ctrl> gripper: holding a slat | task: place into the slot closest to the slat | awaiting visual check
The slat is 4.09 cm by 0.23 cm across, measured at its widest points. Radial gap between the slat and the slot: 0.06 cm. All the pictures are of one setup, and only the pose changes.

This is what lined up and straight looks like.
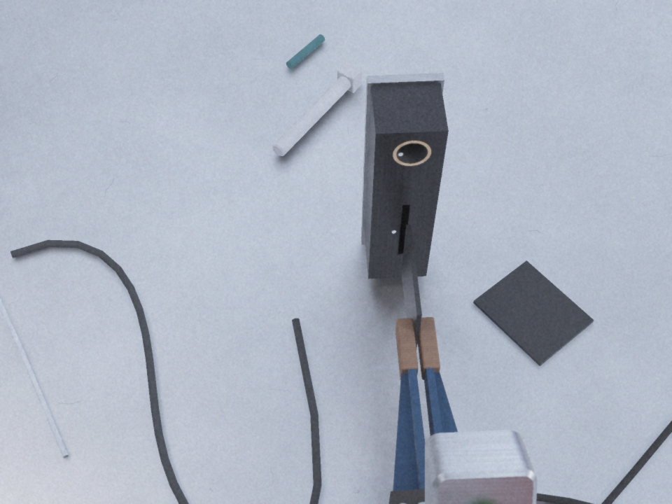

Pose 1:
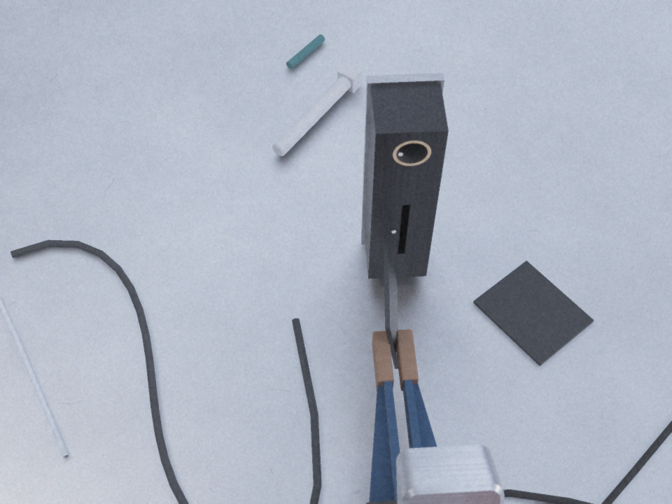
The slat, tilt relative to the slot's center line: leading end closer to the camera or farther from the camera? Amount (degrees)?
Farther, 1 degree
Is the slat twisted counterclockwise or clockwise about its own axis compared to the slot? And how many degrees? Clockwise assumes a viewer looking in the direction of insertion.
Counterclockwise, 9 degrees
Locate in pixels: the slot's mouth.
(403, 231)
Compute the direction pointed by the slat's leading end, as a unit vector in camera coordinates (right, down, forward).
[0.02, -0.83, 0.56]

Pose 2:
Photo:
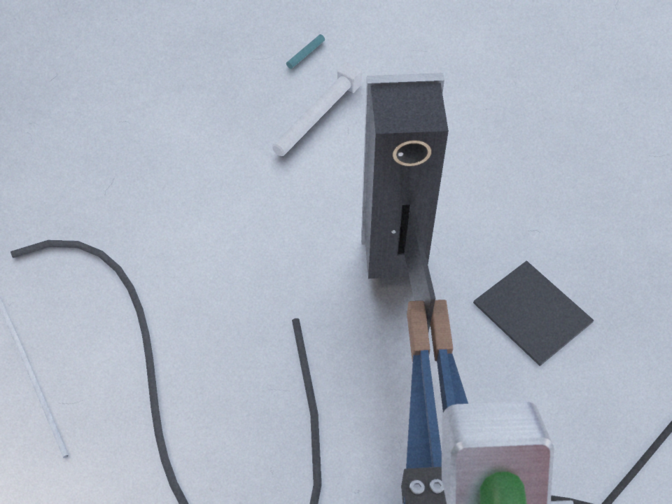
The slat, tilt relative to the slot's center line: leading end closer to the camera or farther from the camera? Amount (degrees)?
Closer, 3 degrees
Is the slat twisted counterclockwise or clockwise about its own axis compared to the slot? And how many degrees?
0 degrees
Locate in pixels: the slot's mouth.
(403, 231)
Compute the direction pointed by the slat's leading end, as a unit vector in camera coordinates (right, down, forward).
[-0.14, -0.84, 0.52]

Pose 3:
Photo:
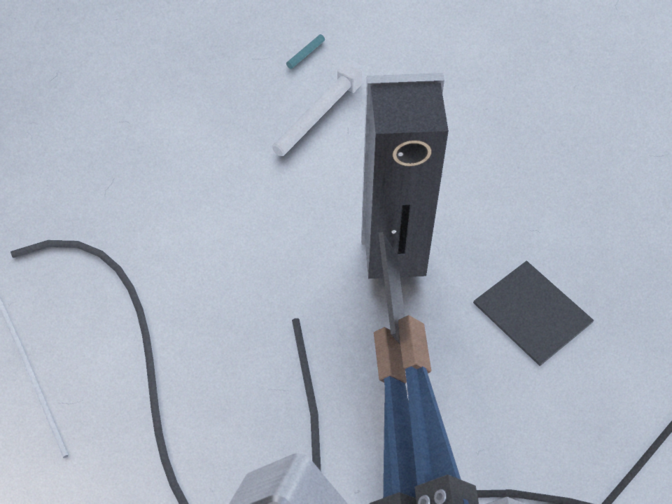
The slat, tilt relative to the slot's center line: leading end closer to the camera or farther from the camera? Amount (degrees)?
Closer, 16 degrees
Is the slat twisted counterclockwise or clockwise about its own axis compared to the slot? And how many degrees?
Counterclockwise, 14 degrees
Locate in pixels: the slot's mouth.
(403, 231)
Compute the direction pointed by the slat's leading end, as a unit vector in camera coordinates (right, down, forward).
[-0.10, -0.95, 0.30]

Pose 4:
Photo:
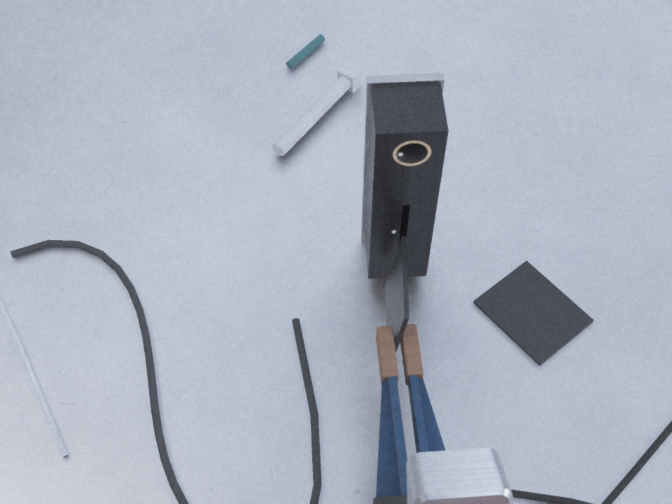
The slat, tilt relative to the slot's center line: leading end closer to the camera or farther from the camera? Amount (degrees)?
Farther, 6 degrees
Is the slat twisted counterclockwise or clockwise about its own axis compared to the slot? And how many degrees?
Clockwise, 9 degrees
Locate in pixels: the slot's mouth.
(403, 231)
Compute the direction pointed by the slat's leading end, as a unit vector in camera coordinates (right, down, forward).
[0.02, -0.77, 0.64]

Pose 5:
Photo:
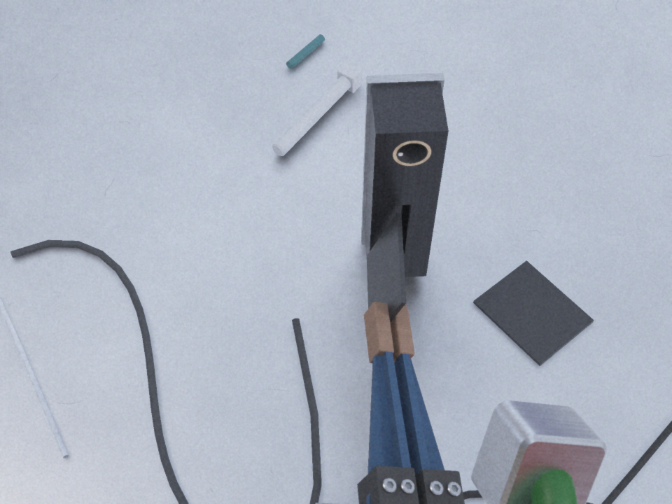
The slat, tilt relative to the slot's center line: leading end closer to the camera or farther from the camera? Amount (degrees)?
Closer, 1 degree
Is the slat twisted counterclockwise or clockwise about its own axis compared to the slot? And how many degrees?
Clockwise, 19 degrees
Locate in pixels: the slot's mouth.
(403, 231)
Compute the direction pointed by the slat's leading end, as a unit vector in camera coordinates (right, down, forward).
[-0.01, -0.84, 0.54]
